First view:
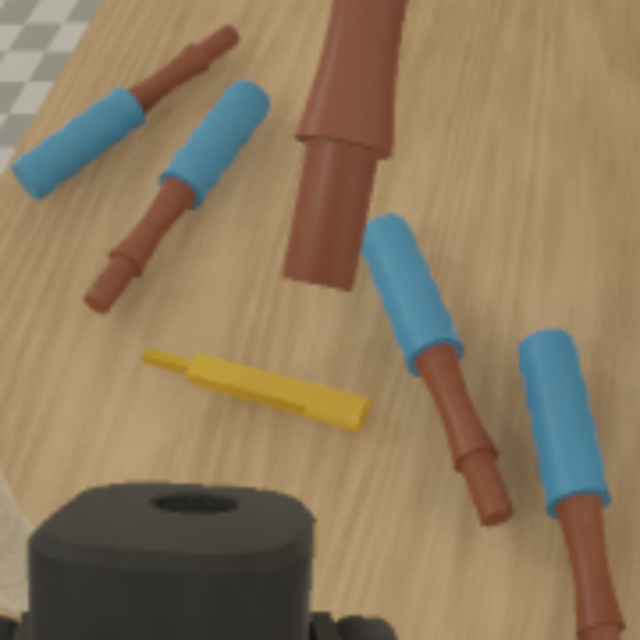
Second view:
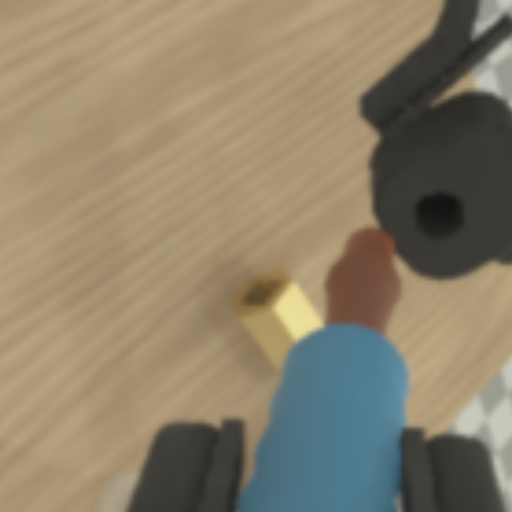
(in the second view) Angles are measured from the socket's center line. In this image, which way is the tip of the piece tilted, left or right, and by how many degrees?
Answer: Right, 5 degrees
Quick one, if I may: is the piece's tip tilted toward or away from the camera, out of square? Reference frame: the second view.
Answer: Away
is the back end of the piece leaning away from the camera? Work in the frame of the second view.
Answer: no
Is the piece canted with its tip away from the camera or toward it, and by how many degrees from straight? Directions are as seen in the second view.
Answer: Tip away from the camera, 9°
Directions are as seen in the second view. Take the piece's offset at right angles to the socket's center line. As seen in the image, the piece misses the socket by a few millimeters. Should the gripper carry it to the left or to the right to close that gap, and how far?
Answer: To the right, 11.2 mm
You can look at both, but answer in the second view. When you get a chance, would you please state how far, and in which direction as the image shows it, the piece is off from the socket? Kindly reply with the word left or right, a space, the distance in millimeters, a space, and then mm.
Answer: left 11.2 mm
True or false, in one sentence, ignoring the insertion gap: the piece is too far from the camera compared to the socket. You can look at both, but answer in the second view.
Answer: False, it is not too far from the camera.
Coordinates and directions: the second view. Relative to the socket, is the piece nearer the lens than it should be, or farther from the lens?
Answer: Nearer
